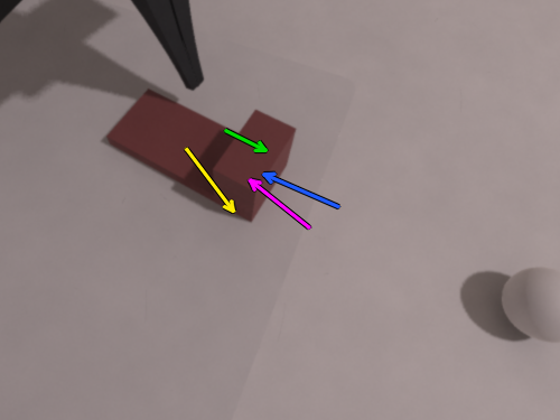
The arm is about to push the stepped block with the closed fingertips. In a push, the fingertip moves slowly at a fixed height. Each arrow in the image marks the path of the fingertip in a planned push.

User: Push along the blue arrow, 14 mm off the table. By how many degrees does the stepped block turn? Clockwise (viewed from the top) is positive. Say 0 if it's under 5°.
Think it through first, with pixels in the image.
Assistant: The push goes from (338, 206) to (264, 174).
In the image, it goes mostly left.
The center of mass is at (220, 155).
The push's line passes through the center of mass.
Pushing left, through the center of mass, slides it with almost no turn.
Answer: 0
